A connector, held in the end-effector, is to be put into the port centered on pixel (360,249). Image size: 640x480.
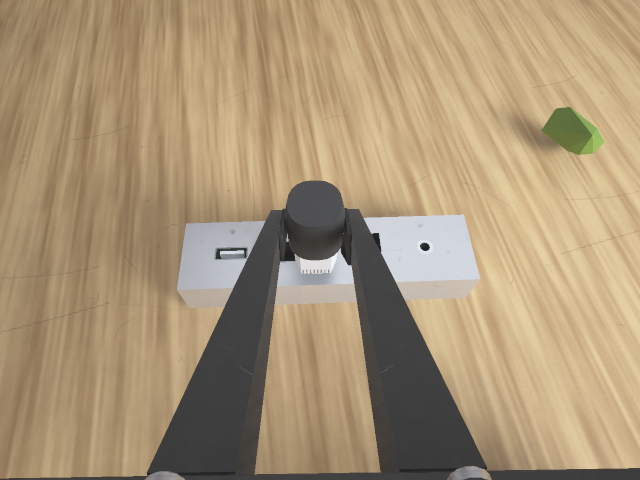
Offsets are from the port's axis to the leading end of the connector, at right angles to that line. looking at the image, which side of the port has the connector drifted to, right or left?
left
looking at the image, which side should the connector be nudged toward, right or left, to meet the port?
right
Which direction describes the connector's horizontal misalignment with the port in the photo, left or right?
Left
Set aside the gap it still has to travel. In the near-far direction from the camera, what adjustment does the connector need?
Move it farther from the camera.
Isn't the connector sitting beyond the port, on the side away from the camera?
No
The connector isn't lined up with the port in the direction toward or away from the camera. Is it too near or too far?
Too near
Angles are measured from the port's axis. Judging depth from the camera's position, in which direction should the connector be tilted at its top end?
Away from the camera's position
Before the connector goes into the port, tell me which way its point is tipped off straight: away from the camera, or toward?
Away
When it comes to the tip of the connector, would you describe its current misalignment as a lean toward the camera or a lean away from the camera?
Away
